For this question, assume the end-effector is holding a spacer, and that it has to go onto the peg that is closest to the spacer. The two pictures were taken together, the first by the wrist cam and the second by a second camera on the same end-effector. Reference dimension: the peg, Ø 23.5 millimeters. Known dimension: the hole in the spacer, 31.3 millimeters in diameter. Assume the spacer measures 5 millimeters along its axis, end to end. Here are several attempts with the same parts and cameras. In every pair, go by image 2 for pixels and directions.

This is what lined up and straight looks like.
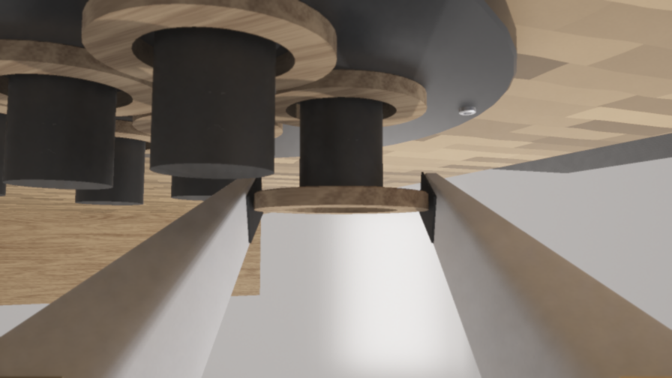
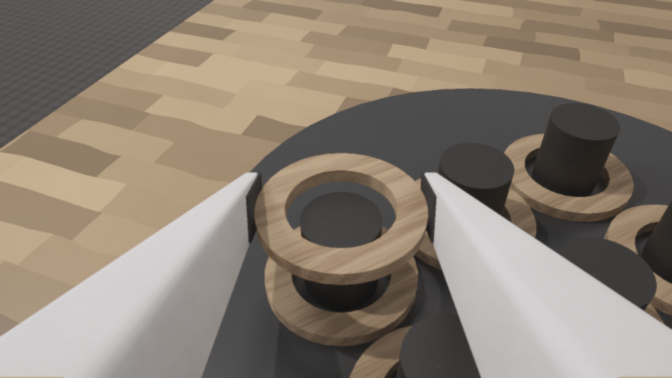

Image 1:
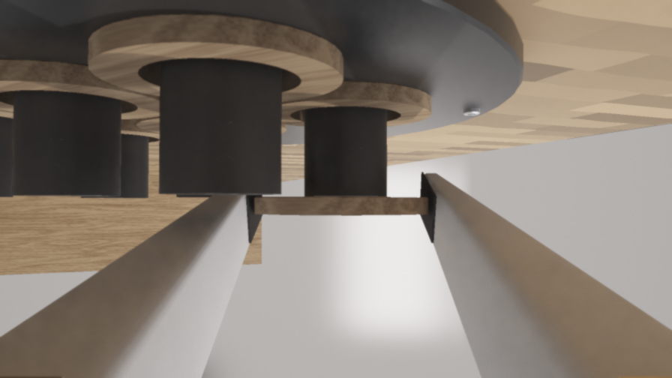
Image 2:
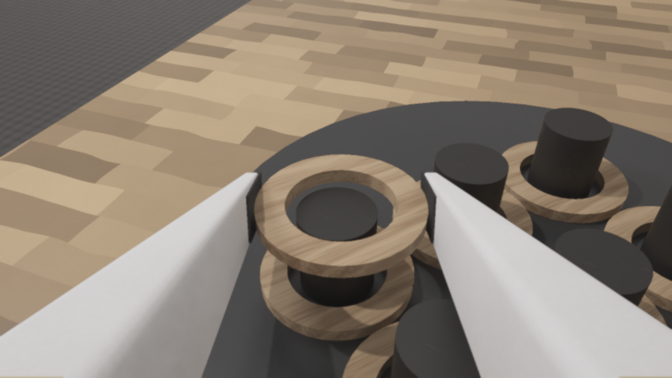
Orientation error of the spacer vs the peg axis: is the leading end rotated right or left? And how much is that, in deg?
0°
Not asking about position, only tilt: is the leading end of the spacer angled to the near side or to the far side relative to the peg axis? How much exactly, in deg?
0°
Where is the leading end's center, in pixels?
(341,215)

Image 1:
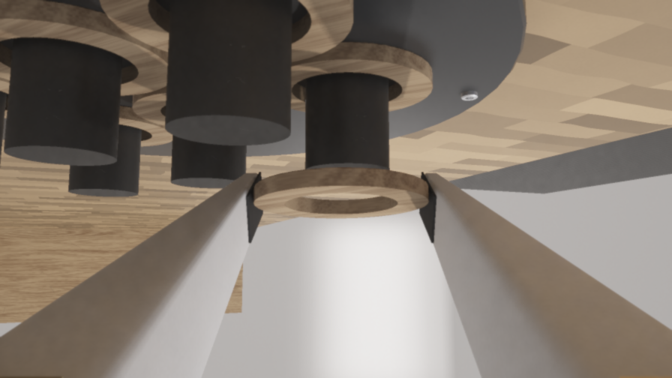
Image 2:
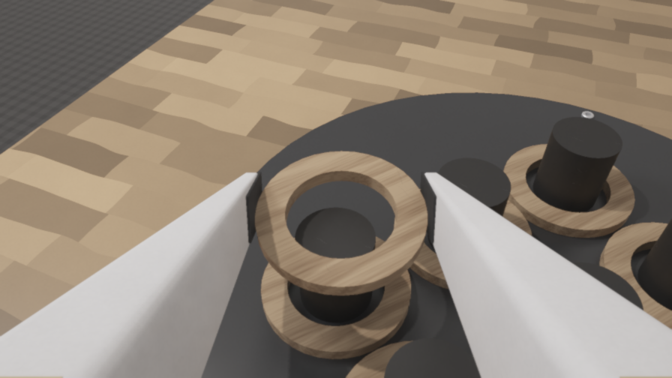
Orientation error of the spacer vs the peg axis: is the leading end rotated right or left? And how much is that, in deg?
0°
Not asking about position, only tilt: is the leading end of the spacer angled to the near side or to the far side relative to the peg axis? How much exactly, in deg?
far side, 5°
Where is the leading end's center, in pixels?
(341,221)
